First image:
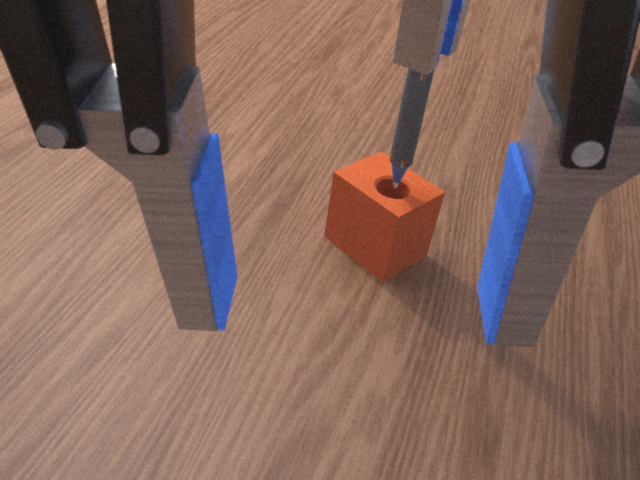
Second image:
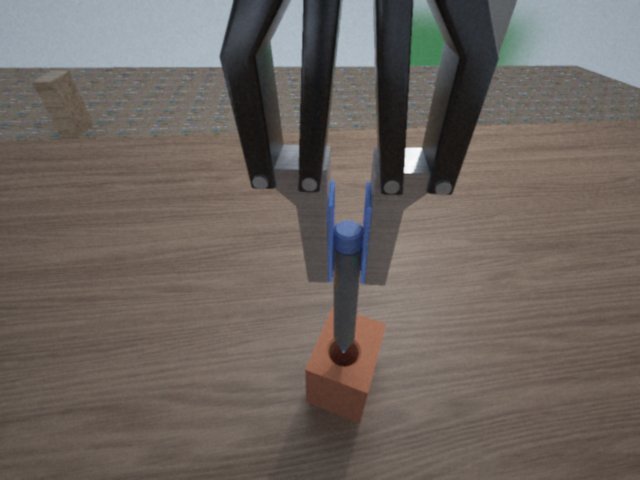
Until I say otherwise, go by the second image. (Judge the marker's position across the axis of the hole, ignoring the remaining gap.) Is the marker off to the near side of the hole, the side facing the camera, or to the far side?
near

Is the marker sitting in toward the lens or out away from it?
in

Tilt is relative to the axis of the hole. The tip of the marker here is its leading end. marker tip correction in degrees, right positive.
-2.5
